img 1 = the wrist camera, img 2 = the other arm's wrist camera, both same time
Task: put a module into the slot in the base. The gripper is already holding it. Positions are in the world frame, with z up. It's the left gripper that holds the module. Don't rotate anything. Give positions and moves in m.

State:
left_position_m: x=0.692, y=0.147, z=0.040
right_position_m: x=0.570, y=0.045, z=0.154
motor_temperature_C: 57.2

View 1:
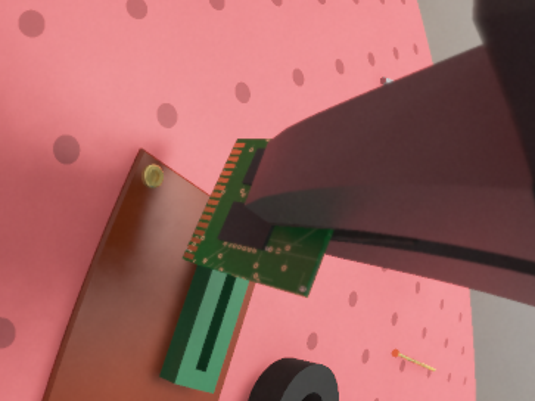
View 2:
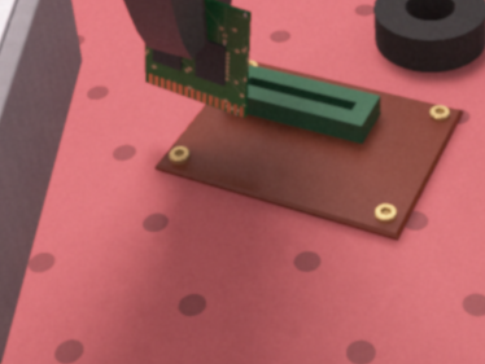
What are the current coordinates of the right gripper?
x=0.570, y=0.045, z=0.154
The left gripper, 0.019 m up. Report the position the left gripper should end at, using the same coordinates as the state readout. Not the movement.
x=0.692, y=0.147, z=0.059
